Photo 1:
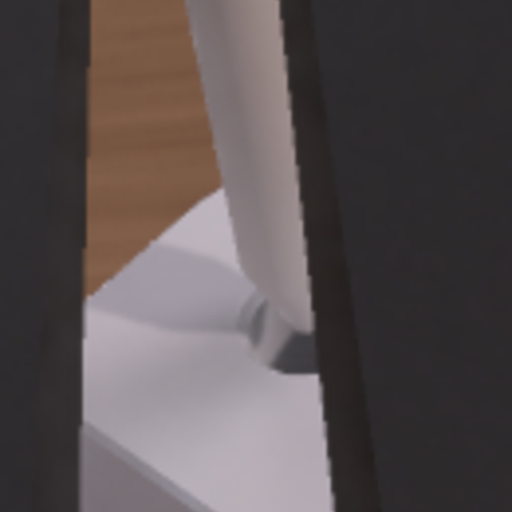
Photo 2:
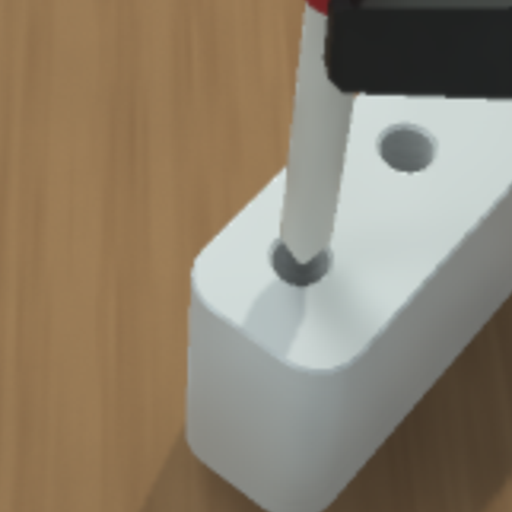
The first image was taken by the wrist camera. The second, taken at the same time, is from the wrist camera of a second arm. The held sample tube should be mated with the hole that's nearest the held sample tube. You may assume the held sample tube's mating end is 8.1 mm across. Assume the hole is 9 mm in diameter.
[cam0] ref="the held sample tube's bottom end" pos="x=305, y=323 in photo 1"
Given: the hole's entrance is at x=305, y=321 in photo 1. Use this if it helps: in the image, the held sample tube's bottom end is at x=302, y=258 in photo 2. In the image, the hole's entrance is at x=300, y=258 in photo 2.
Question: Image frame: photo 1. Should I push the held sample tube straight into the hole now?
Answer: Yes. It's lined up and straight, so guide it straight in.

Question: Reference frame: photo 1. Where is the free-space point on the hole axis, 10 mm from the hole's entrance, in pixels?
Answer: x=286, y=223

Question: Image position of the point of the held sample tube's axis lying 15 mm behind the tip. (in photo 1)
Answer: x=276, y=173

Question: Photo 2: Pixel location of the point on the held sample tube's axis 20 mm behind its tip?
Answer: x=313, y=181

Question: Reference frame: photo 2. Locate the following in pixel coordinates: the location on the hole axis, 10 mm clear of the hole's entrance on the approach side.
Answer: x=305, y=221

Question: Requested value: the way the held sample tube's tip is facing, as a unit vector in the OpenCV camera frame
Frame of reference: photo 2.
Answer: [0.00, 0.60, 0.80]

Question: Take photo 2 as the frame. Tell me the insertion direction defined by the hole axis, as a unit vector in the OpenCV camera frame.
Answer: [0.00, 0.60, 0.80]

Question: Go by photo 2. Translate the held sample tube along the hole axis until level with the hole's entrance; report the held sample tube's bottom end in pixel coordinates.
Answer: x=302, y=258

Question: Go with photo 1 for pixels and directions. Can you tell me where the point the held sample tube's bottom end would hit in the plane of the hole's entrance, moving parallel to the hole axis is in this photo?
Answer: x=305, y=324
